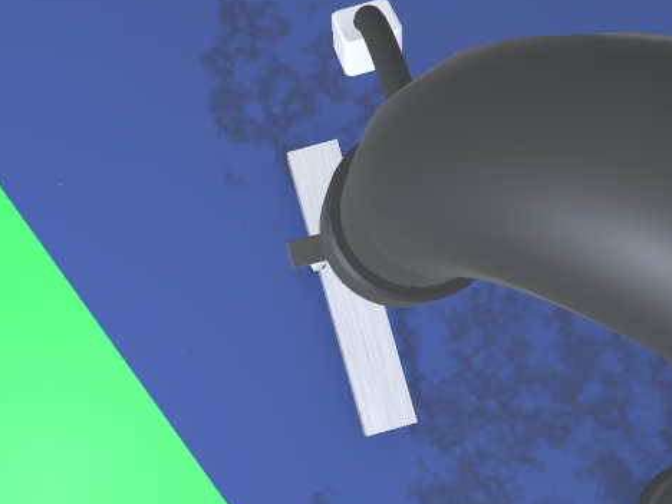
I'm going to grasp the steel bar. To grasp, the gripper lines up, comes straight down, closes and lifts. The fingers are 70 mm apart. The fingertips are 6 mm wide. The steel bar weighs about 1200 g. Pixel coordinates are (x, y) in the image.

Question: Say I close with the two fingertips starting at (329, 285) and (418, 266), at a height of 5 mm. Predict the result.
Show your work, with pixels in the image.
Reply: Way in: a finger hits the steel bar at (331, 287).
Answer: A finger hits the steel bar on the way in.
